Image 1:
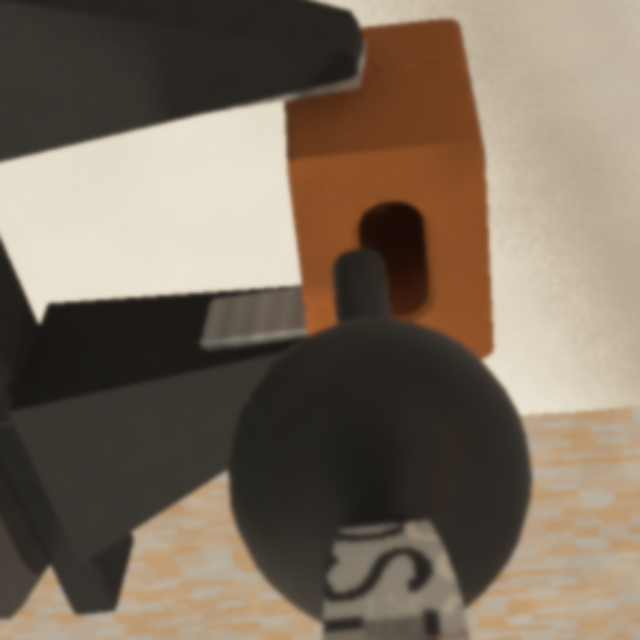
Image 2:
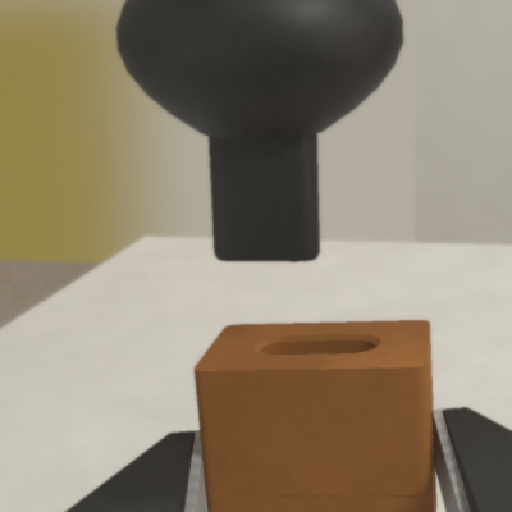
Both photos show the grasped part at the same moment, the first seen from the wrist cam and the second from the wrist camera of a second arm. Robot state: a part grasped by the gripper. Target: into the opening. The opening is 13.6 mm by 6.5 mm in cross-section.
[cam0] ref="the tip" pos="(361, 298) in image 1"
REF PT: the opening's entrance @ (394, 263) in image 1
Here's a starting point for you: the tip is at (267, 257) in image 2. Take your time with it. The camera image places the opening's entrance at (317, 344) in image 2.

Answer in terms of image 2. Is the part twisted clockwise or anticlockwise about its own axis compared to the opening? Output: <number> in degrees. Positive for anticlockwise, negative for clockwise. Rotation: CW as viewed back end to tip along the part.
0
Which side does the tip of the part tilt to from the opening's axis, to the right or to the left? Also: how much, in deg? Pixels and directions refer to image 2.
2° left
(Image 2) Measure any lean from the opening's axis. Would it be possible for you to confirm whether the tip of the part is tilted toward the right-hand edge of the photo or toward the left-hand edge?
It is tilted toward the left-hand edge.
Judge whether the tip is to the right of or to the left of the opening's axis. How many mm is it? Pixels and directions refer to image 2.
5 mm left
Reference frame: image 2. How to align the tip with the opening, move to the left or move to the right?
Right
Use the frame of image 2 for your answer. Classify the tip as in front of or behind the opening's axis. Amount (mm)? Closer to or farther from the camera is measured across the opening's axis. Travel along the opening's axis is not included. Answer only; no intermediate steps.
3 mm in front
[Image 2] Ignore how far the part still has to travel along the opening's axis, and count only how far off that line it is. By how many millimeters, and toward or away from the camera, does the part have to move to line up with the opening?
3 mm away from the camera.
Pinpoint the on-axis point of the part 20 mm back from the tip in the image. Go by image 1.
(376, 447)
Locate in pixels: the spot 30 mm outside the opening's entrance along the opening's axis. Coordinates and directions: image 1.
(418, 466)
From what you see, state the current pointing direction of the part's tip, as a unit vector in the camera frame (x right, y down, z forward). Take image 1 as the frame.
[-0.06, -0.69, 0.72]
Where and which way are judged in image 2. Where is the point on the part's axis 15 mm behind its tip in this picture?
(262, 121)
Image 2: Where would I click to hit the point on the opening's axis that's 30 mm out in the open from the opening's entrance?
(300, 82)
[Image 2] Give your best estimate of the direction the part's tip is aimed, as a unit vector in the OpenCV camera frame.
[0.03, 0.97, 0.26]
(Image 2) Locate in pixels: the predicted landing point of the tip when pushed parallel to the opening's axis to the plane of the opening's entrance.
(274, 353)
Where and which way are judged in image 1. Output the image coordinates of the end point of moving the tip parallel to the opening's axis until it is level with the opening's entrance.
(355, 229)
